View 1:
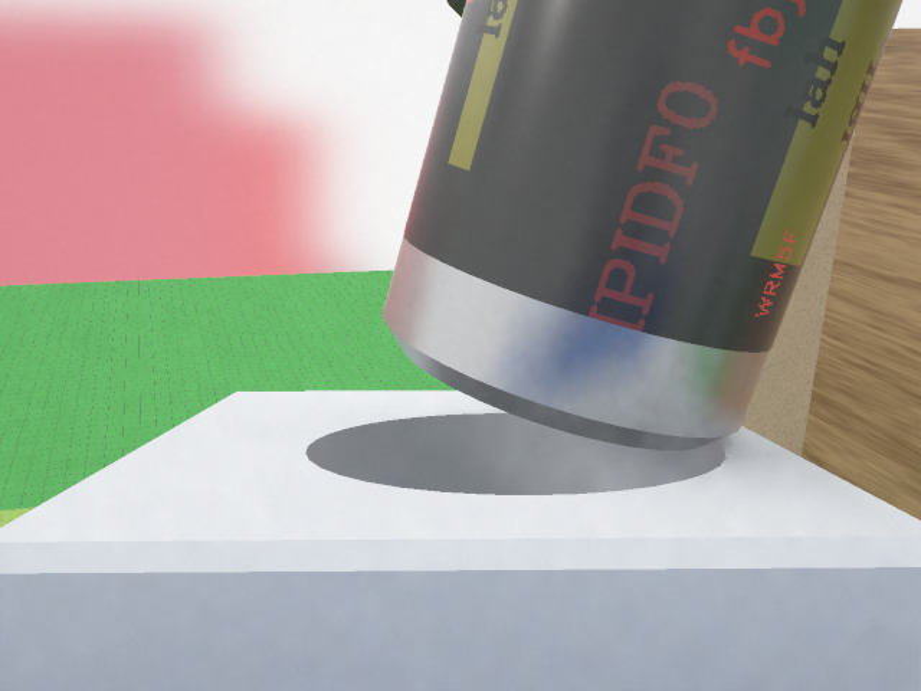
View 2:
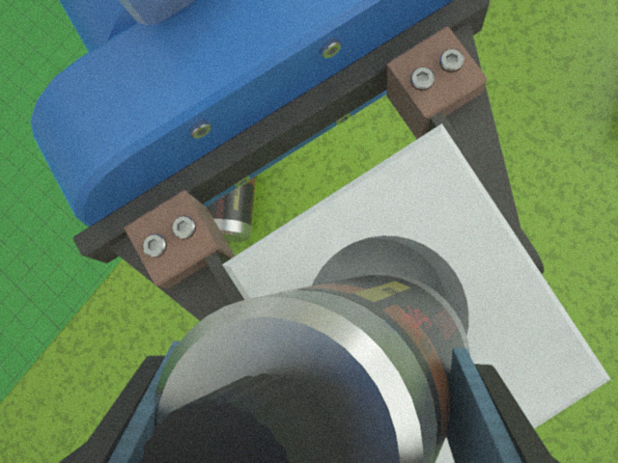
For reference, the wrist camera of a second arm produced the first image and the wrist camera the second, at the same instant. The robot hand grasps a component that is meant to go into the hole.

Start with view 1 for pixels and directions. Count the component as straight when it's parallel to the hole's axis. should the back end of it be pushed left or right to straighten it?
left
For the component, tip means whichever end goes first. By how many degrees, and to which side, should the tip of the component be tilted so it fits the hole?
17° to the right
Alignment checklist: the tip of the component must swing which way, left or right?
right
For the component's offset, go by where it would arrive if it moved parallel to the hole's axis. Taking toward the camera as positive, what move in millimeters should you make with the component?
5.9 mm
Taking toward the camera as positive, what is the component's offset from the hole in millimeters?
-5.9 mm
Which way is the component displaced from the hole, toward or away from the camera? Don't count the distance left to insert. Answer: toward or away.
away
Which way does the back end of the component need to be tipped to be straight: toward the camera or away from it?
The back end needs to be tipped away from the camera.
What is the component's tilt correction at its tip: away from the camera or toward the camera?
The tip needs 8° toward the camera.
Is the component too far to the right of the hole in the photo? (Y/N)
Y
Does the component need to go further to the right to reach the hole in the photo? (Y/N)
N
